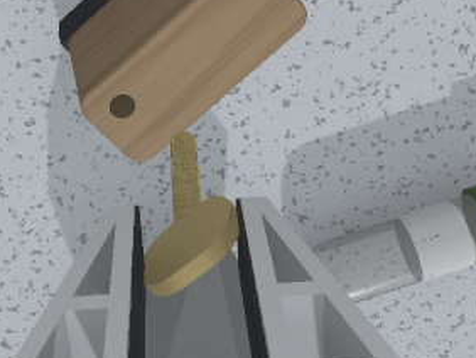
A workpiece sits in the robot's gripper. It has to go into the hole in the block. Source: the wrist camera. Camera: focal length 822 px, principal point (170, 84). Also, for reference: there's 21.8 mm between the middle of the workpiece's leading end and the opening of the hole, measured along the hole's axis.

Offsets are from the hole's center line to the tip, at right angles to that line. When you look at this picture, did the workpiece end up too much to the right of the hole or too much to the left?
right

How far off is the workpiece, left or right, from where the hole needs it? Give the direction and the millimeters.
10.5 mm right

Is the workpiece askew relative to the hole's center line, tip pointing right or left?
right

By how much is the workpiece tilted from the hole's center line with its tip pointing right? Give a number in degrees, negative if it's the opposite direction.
9.2

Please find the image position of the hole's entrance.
(122, 106)

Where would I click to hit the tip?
(183, 142)

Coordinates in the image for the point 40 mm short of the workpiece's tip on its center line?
(190, 245)

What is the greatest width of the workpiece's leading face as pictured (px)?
25 px

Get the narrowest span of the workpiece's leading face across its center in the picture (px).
22 px

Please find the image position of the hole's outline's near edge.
(118, 95)

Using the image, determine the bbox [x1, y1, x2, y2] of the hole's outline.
[109, 94, 135, 118]

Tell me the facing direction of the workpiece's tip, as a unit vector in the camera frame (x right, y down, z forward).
[-0.02, -0.41, 0.91]

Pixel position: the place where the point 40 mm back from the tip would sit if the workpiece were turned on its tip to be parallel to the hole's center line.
(225, 240)

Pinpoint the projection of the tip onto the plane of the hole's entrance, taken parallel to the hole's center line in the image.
(166, 103)

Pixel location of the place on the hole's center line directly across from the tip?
(134, 146)

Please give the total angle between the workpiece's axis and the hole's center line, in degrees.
9.4 degrees
